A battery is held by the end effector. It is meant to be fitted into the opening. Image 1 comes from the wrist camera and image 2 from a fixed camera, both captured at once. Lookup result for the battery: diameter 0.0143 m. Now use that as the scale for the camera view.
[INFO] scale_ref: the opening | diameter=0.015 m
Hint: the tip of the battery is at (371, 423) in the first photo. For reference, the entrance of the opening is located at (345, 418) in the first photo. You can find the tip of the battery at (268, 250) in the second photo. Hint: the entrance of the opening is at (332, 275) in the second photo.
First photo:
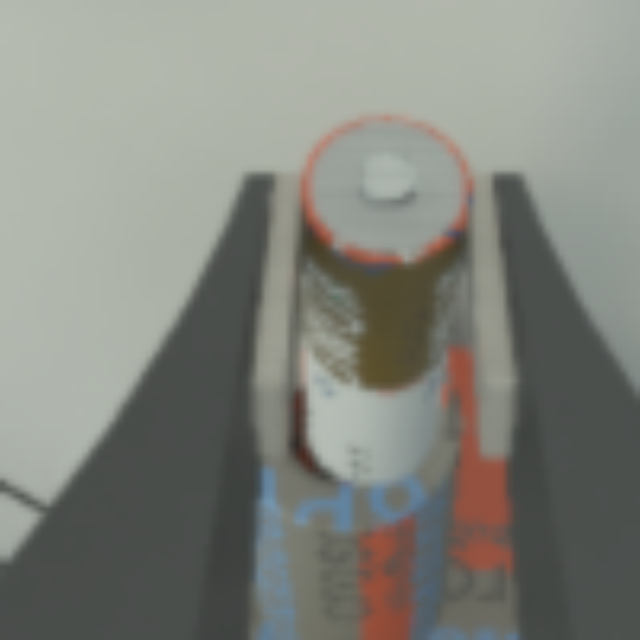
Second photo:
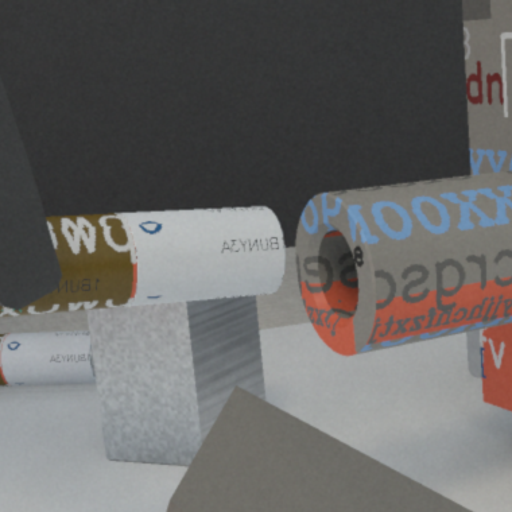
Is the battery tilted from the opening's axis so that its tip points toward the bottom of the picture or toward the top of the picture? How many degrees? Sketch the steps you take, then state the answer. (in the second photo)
Tip at (268, 250)
30 mm back along its center line: (83, 262)
If it were straight, that would be at (87, 276)
The difference has a component of 14.2 px toward the top of the picture
At about 6.68 px/mm, that's 14.2 / 6.68 = 2.1 mm
Its back end leans asin(2.1 / 30) = 4° that way, so its tip points toward the bottom of the picture
Answer: Down, 4°
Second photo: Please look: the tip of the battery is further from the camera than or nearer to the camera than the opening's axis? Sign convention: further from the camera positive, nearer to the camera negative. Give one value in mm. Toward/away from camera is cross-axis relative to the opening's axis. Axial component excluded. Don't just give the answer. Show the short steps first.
The second photo: tip at (268, 250), opening at (332, 275)
The first photo: tip at (371, 423), opening at (345, 418)
Let g be the gap along the axis, d the offset away from the second photo's camera, and s the offset downward in the second photo
s ≈ -5.7 mm
In the second photo it looks 9.5 mm out along the axis: 0.89 g + 0.46 d + 0.01 s = 9.5
In the first photo it looks 2.8 mm across the axis (right is positive): 1.0 d - 0.06 s = 2.8
Solving: g = 9.5 mm, d = 2.5 mm
Answer: 2.5
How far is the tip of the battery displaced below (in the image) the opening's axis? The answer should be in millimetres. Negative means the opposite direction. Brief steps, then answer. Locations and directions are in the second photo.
Tip at (268, 250), opening at (332, 275)
Gap along the axis ≈ 9.5 mm
Pushed straight in, it lands at (320, 242)
Its miss has a component of 34.3 px toward the top of the picture
Scale that way ≈ 5.99 px/mm
Offset = 34.3 / 5.99 = 5.7 mm
Answer: -5.7
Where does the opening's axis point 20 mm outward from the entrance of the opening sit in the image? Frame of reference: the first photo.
(342, 332)
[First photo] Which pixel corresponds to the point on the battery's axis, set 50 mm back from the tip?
(387, 185)
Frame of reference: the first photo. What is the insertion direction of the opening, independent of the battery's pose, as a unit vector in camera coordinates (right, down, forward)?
[0.00, 0.61, 0.79]
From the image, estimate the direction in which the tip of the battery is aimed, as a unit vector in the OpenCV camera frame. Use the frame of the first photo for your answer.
[-0.03, 0.56, 0.83]
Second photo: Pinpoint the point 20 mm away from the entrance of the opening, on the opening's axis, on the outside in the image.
(220, 293)
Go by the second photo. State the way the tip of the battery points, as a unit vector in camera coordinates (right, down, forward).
[0.83, -0.11, 0.54]
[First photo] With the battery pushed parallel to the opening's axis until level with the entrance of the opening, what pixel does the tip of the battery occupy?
(371, 461)
